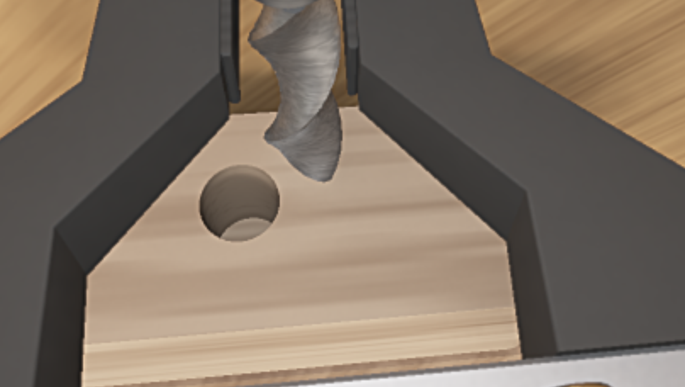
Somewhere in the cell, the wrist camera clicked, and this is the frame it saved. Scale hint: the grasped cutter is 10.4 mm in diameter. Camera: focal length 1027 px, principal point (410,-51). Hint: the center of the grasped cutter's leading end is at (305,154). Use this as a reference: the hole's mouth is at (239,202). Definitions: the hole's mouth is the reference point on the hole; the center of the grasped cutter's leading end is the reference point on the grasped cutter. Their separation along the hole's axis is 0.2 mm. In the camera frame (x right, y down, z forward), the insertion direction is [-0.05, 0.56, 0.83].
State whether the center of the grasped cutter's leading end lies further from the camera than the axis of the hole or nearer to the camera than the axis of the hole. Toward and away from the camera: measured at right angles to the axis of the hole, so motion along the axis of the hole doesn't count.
further
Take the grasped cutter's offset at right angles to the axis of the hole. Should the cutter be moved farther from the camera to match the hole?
No
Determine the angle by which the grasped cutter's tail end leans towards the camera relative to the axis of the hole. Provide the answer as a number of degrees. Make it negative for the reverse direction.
0
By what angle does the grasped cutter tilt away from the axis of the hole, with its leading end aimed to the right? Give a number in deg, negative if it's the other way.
0
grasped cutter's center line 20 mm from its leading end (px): (299,89)
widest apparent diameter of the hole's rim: 82 px
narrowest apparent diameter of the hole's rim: 75 px
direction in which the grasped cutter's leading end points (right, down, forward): [-0.05, 0.56, 0.83]
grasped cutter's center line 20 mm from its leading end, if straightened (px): (300,90)
